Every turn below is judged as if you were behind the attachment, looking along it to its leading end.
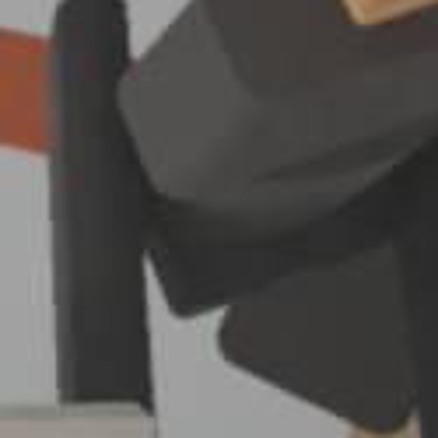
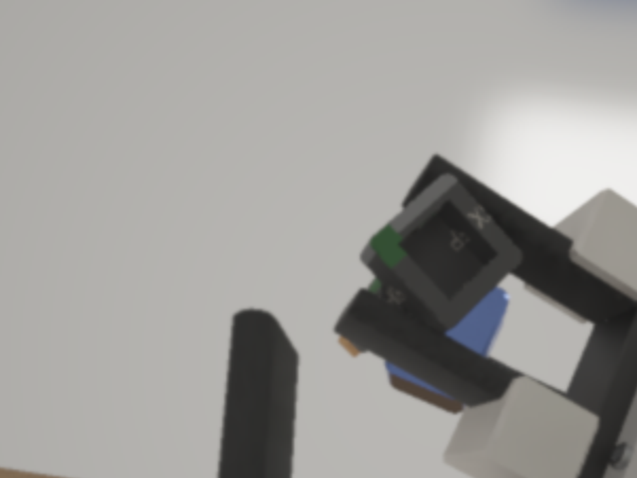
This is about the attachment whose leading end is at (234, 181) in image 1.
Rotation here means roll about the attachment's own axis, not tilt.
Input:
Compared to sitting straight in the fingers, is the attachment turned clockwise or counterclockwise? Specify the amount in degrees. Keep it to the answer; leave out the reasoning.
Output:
Counterclockwise, 18.3°
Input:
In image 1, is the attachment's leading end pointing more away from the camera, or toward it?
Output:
Away
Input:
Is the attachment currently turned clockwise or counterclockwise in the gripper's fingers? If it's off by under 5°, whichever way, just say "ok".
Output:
Counterclockwise
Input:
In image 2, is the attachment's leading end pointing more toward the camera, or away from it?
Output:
Toward
